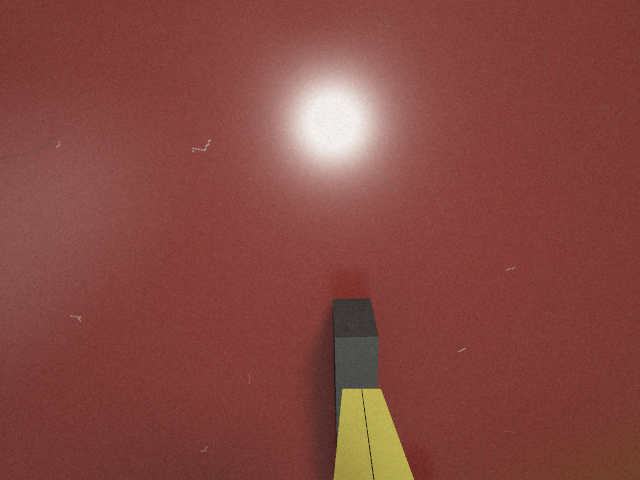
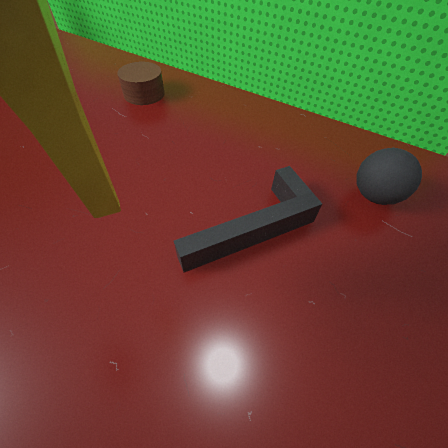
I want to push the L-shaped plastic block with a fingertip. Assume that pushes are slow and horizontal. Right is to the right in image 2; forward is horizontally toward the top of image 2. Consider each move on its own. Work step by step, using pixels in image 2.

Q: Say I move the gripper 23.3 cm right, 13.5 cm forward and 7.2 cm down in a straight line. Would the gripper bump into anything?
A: Path of the gripper's tip: (107, 210) to (374, 158)
Height above the table: 10.4 cm to 3.2 cm
After 24.9 cm, a finger hits the ball at (367, 160).
Answer: Yes

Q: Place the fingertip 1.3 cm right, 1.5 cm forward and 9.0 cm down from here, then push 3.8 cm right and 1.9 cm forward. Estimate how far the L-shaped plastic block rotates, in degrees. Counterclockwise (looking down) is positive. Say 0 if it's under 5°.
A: Center of mass: (260, 220)
Path: (159, 262) to (204, 243)
Looking along the push, its line passes 0.1 cm left of the center of mass.
That leaves almost no lever to turn it.
Answer: 0
